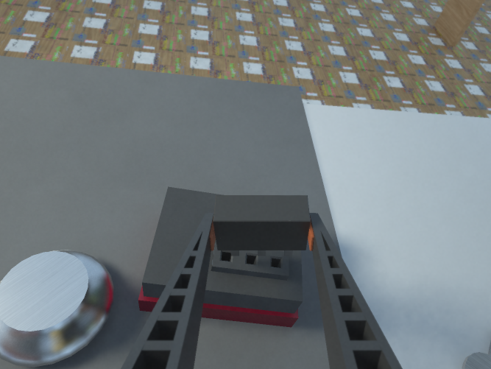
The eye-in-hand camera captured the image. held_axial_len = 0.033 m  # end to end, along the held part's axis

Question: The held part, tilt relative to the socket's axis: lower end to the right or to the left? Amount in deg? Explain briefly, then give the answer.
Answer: Lower end at (261, 252)
30 mm back along its center line: (261, 212)
If it were straight, that would be at (276, 215)
The difference has a component of 14.6 px to the left
At about 2.53 px/mm, that's 14.6 / 2.53 = 5.8 mm
Its back end leans asin(5.8 / 30) = 11° that way, so its lower end points to the right
Answer: 11° right

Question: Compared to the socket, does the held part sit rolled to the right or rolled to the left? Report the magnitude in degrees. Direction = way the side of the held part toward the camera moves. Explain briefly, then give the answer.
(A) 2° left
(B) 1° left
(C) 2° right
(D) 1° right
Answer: Across its lower end, its midline runs from (231, 252) to (292, 252)
Matched to the socket, that would run from (231, 251) to (292, 253)
So it's rolled about 2° to the right
Answer: C
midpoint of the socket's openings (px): (251, 259)
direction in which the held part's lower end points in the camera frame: [0.00, 0.70, 0.72]
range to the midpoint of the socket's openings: 17.9 cm

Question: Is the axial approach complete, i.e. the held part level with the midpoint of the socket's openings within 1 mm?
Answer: no
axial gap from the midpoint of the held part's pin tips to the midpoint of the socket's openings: 9.2 mm
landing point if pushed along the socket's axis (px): (258, 261)
